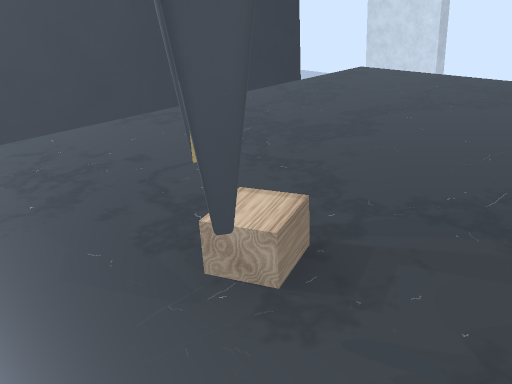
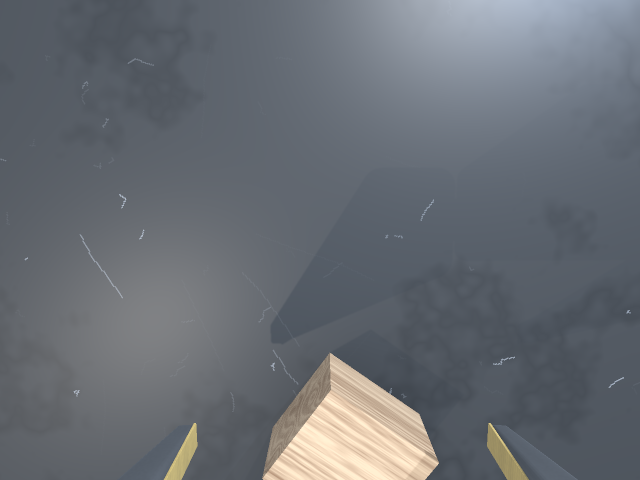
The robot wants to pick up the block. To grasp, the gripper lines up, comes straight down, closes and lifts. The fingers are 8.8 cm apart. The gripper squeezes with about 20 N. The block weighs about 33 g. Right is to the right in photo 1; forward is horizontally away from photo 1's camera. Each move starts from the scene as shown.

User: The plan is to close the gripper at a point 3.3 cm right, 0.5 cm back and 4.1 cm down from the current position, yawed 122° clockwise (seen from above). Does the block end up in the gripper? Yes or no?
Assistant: Yes

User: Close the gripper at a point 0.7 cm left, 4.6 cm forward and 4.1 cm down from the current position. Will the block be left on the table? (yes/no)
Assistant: yes

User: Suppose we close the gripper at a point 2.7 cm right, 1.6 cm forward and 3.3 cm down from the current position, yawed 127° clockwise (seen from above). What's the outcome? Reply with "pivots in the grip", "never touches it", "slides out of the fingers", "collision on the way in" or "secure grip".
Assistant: secure grip

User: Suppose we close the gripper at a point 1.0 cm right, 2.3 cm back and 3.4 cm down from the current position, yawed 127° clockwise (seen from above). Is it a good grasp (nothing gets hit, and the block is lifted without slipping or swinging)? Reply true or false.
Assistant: false

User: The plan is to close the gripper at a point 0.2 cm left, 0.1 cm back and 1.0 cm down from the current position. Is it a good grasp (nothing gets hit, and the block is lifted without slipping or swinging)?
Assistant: No

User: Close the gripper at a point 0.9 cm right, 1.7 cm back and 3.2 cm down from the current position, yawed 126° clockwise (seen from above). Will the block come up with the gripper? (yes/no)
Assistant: no
